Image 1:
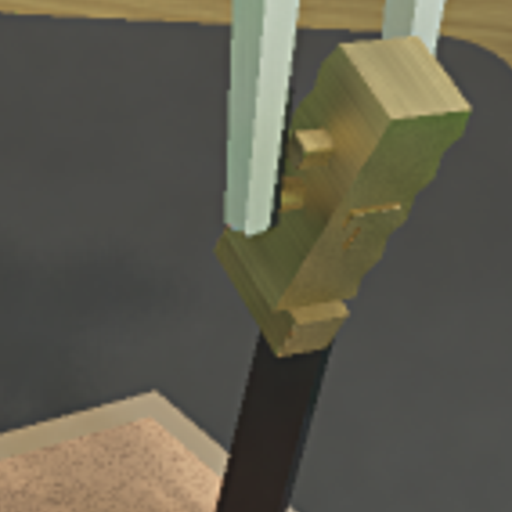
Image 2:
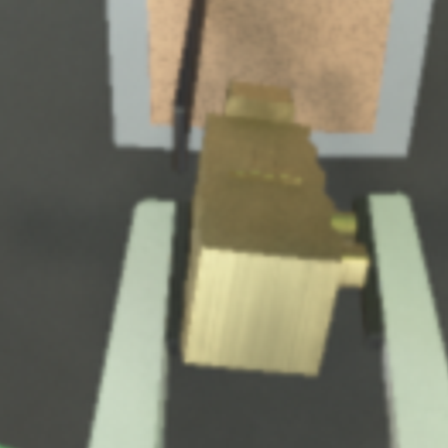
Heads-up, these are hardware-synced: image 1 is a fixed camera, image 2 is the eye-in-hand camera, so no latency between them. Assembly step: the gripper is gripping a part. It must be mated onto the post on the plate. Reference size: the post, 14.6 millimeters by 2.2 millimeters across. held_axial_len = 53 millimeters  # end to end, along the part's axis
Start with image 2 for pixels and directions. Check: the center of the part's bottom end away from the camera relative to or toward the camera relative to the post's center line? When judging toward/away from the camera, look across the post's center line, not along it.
toward

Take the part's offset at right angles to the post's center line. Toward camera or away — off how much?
4 mm toward the camera.

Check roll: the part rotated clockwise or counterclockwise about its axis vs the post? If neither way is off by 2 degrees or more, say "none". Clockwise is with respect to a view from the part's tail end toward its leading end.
clockwise

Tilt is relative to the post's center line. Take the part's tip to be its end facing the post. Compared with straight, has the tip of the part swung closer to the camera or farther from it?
farther

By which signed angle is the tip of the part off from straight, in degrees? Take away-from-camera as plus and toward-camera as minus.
+19°

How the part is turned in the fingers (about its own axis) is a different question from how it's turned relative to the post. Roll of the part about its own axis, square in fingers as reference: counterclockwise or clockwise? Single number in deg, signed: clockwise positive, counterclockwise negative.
10
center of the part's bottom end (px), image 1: (269, 298)
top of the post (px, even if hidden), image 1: (306, 295)
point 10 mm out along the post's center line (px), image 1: (319, 244)
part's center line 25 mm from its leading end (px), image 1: (330, 198)
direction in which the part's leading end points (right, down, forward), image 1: [-0.30, 0.67, 0.68]
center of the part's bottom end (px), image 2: (250, 148)
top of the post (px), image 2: (178, 143)
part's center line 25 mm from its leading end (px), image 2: (254, 211)
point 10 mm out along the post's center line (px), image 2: (172, 181)
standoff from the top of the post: 4 mm
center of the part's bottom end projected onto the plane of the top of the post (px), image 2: (250, 133)
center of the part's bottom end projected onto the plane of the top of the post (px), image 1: (264, 318)

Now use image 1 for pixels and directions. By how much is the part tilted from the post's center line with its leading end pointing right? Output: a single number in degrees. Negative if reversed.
-13

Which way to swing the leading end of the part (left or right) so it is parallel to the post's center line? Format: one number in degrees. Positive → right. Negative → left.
13
